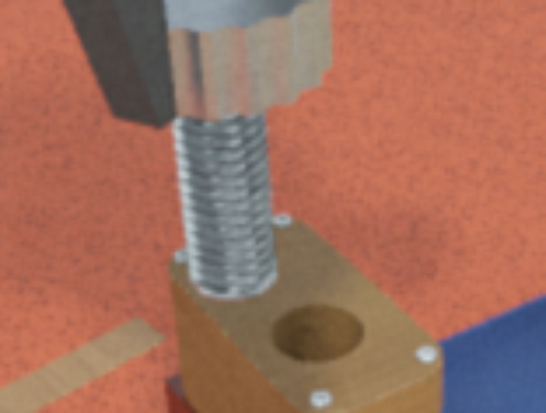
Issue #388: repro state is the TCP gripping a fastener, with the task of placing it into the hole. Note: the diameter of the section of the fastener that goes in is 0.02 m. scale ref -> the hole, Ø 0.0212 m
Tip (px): (233, 276)
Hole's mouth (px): (317, 332)
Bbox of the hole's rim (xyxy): [270, 304, 364, 362]
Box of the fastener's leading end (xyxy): [193, 253, 273, 300]
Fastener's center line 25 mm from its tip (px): (225, 181)
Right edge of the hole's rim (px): (364, 330)
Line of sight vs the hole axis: 52 deg
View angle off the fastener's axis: 54 deg
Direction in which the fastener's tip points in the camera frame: [-0.01, 0.76, 0.65]
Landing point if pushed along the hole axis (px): (236, 312)
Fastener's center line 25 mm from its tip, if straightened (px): (225, 181)
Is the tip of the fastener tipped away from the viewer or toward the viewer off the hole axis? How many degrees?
0 deg
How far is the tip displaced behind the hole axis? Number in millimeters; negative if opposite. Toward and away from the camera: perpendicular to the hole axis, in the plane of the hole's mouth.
+9.4
